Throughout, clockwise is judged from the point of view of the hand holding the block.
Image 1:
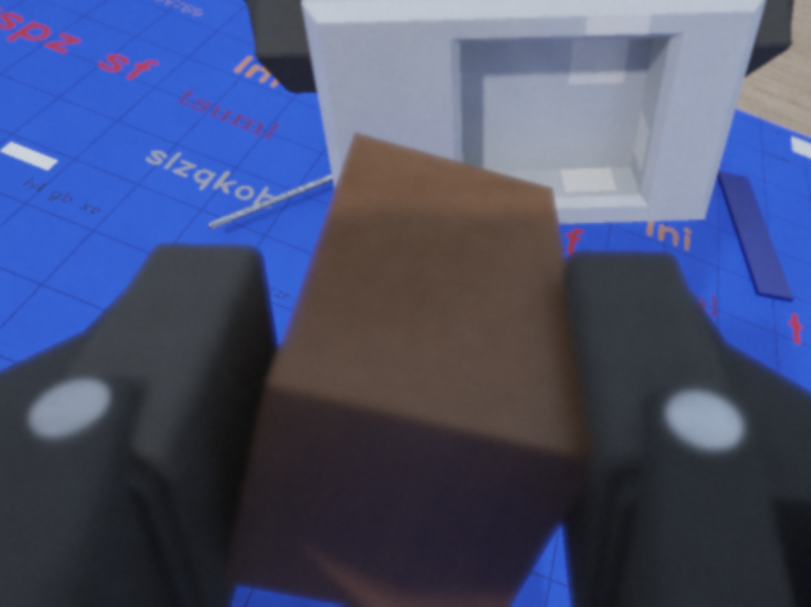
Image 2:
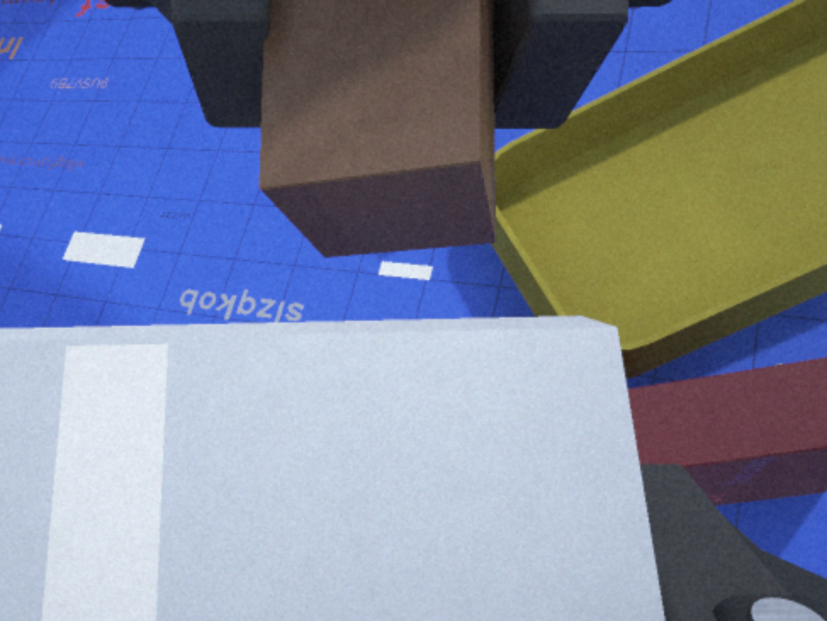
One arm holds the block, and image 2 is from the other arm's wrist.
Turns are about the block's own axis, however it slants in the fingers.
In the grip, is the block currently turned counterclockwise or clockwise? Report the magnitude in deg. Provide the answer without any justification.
clockwise, 17°
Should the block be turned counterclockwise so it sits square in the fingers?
yes
